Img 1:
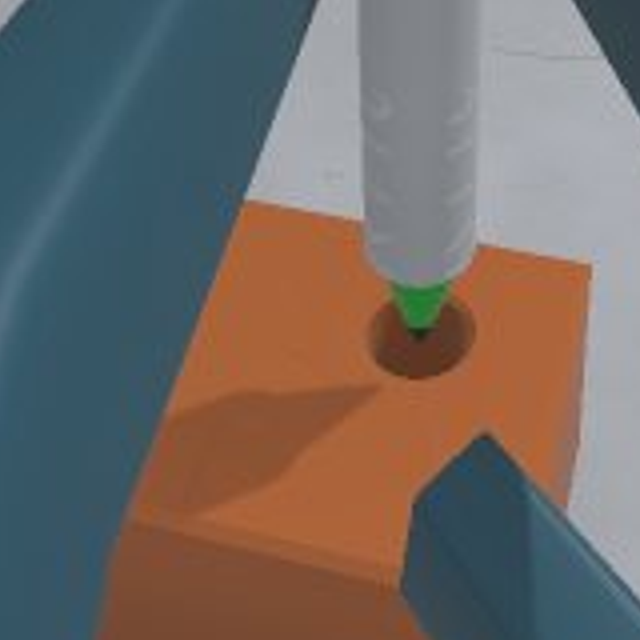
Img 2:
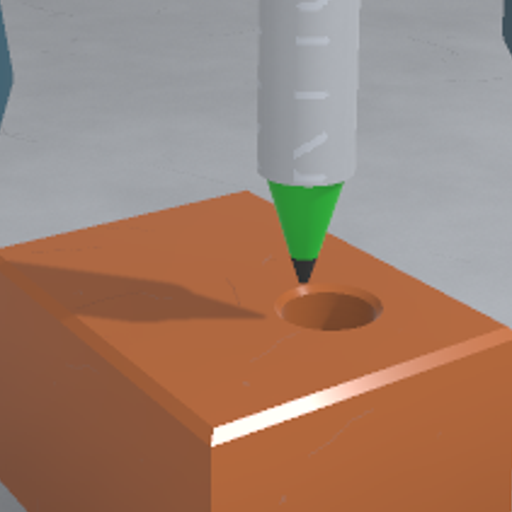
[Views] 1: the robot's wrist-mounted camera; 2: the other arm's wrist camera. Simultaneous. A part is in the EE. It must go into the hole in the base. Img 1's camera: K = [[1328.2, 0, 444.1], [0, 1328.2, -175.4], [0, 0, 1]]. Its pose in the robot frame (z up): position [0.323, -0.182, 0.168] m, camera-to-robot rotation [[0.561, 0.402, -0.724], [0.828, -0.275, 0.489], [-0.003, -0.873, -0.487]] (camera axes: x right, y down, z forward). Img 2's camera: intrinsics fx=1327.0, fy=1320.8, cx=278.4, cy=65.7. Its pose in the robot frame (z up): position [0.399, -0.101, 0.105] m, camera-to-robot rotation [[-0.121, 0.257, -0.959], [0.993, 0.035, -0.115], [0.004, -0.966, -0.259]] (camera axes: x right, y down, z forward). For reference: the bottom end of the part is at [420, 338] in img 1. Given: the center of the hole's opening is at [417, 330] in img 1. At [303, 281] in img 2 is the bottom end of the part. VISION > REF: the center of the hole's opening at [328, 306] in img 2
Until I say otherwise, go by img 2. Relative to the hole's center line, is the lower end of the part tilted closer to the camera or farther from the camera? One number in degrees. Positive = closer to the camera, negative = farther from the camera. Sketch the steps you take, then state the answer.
Lower end at [303, 281]
30 mm back along its center line: [307, 83]
If it were straight, that would be at [305, 82]
The difference has a component of 0.4 px closer to the camera
At about 1.95 px/mm, that's 0.4 / 1.95 = 0.2 mm
Its upper end leans asin(0.2 / 30) = 0° that way
Final answer: 0
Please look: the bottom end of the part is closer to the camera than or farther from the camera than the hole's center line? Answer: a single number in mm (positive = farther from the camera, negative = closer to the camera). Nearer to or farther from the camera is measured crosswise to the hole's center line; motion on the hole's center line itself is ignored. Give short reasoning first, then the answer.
Img 2: lower end at [303, 281], hole at [328, 306]
Img 1: lower end at [420, 338], hole at [417, 330]
Let g be the gap along the axis, d the offset away from img 2's camera, and s the offset to the right in img 2
s ≈ -3.7 mm
In img 2 it looks 3.4 mm out along the axis: 0.9 g + 0.43 d = 3.4
In img 1 it looks 0.4 mm across the axis (right is positive): -0.61 d + 0.8 s = 0.4
Solving: g = 6.4 mm, d = -5.5 mm
Final answer: -5.5
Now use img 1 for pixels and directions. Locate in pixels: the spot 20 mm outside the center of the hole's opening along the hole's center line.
[415, 225]
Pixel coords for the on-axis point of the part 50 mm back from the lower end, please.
[419, 33]
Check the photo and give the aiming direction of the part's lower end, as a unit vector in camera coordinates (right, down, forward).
[-0.01, 0.87, 0.49]
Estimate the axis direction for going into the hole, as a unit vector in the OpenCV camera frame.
[0.00, 0.87, 0.49]
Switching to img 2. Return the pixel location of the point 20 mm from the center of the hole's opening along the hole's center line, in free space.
[330, 180]
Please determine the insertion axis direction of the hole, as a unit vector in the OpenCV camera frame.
[0.00, 0.97, 0.26]
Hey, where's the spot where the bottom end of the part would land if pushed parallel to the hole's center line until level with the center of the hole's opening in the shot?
[303, 322]
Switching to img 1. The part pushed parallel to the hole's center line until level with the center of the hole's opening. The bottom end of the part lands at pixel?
[420, 371]
